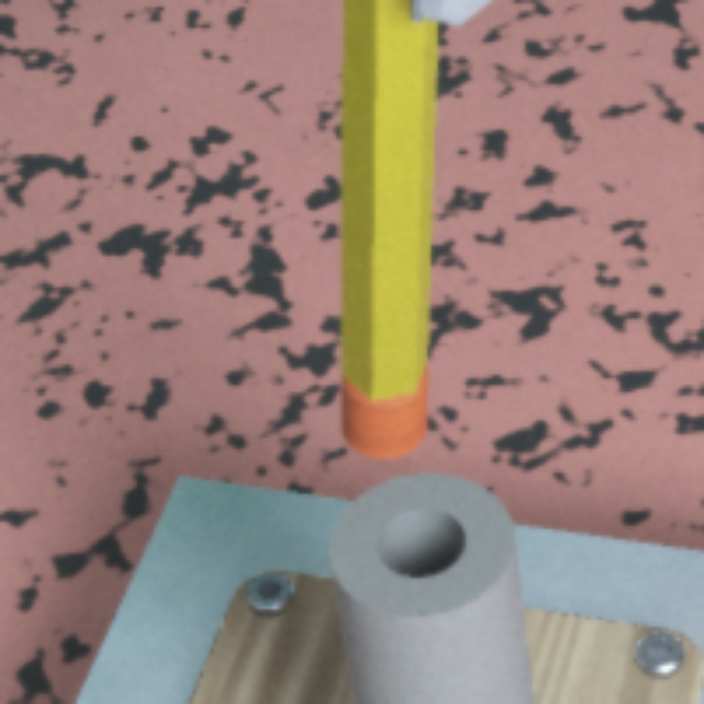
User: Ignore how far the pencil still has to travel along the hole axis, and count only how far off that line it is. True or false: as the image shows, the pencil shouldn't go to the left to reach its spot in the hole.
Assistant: True
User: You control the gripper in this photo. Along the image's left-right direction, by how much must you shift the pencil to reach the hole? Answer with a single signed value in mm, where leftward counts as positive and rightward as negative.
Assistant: -2 mm
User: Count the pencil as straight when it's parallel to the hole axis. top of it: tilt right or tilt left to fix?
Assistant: left
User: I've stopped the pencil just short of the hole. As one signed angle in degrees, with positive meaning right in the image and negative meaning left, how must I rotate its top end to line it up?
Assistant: -5.9°
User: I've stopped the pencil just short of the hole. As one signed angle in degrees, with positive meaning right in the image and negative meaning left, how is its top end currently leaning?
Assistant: 5.9°
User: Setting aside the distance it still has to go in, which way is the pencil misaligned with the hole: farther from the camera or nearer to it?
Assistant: Nearer
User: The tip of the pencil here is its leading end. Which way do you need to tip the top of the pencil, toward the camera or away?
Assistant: away
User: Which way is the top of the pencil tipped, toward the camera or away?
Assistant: toward
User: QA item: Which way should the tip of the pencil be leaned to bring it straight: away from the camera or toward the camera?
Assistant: The tip should be leaned 7.4° toward the camera.
